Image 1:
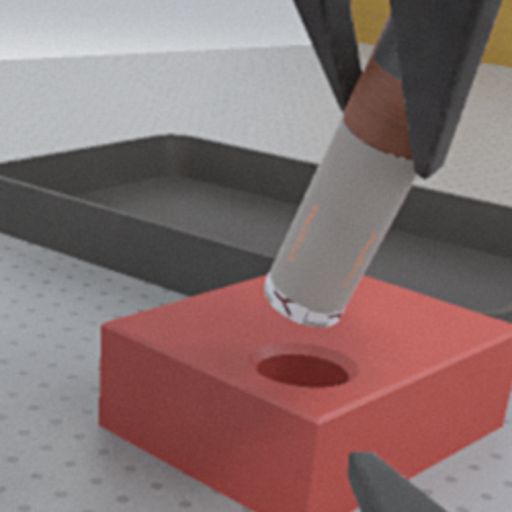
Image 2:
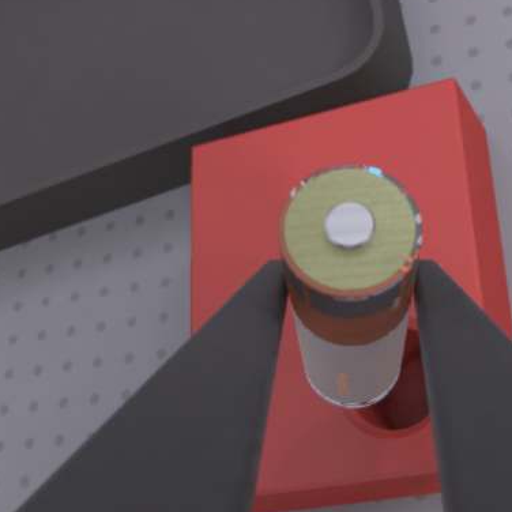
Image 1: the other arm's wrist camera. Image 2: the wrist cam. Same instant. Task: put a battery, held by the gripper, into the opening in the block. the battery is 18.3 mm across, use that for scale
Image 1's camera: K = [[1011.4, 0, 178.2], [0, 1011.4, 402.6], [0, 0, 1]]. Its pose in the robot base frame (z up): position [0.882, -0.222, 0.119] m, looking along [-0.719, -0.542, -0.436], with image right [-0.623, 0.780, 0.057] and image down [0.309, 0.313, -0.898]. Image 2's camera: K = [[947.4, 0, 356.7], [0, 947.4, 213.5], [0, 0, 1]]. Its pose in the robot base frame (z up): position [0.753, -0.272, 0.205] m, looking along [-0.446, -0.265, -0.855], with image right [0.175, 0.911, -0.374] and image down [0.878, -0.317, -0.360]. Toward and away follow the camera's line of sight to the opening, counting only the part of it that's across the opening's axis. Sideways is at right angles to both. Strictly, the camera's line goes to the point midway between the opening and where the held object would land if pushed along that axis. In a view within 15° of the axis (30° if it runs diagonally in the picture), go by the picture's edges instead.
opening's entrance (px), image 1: x=303, y=364
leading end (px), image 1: x=302, y=301
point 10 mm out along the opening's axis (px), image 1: x=308, y=323
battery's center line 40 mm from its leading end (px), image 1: x=380, y=145
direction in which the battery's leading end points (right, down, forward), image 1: [-0.30, 0.70, 0.65]
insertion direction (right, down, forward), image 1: [-0.06, 0.90, 0.44]
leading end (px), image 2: x=352, y=360
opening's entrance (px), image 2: x=391, y=375
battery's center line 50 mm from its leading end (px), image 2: x=350, y=268
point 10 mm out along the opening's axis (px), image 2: x=374, y=364
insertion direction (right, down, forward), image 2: [0.37, 0.36, 0.85]
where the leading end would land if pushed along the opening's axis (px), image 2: x=379, y=376
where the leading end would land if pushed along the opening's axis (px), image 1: x=295, y=360

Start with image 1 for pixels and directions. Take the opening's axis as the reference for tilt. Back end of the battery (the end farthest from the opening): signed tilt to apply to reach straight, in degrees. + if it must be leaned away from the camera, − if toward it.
14°

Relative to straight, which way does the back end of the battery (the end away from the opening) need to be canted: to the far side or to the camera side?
Far side

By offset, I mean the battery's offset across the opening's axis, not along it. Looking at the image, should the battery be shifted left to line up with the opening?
No

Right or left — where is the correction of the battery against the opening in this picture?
Right

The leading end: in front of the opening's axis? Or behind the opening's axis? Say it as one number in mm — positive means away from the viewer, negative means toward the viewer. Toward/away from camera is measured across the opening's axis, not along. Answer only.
2

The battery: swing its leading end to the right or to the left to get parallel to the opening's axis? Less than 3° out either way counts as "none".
right

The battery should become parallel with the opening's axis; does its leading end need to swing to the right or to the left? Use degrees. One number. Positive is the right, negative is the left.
17

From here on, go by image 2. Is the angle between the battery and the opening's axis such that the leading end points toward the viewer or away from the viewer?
away
